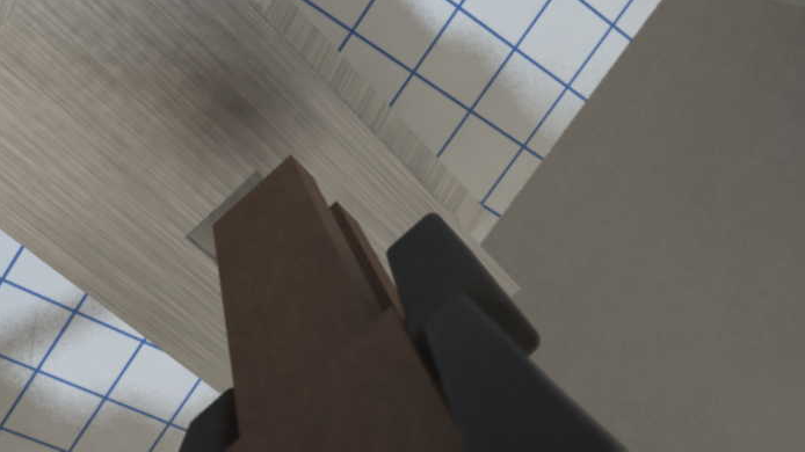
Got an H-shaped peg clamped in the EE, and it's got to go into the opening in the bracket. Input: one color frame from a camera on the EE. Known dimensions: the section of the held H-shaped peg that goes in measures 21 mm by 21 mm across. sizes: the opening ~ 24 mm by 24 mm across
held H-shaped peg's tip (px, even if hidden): [285, 220]
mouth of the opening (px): [254, 235]
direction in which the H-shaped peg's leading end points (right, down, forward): [-0.19, -0.29, 0.94]
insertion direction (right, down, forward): [-0.19, -0.29, 0.94]
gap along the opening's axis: 31 mm
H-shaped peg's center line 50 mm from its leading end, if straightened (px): [342, 378]
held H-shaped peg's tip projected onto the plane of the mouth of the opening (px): [265, 165]
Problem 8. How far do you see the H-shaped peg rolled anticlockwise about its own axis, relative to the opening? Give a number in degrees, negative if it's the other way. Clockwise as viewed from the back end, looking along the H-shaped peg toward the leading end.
-1.5
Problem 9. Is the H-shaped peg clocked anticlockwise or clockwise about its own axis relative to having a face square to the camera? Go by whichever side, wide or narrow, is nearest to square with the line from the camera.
anticlockwise
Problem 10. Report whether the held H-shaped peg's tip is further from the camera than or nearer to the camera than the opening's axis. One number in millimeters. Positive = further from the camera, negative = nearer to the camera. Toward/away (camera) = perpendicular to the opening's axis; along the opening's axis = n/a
-18
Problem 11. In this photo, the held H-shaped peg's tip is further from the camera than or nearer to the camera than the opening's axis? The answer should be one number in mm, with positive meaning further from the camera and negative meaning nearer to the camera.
-18
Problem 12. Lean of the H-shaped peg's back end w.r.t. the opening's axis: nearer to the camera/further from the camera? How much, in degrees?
0.0°
